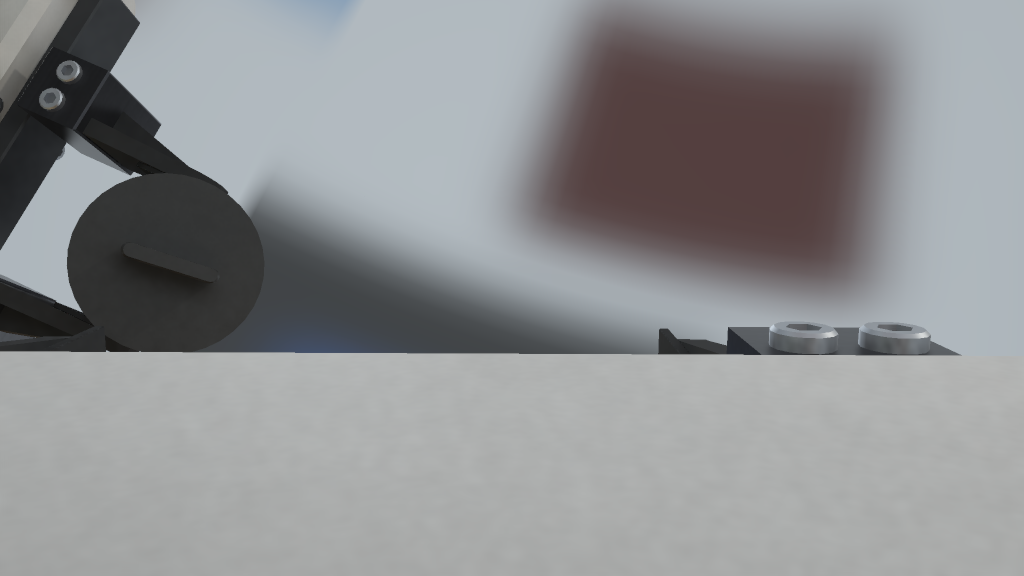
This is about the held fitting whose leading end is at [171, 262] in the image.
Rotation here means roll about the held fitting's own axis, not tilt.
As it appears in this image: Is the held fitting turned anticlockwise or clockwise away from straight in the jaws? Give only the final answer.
Anticlockwise

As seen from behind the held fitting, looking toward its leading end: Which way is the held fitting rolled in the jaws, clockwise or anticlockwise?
Clockwise

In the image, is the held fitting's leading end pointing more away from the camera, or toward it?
Toward

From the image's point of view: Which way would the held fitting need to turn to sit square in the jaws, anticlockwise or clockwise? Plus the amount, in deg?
Clockwise, 9°
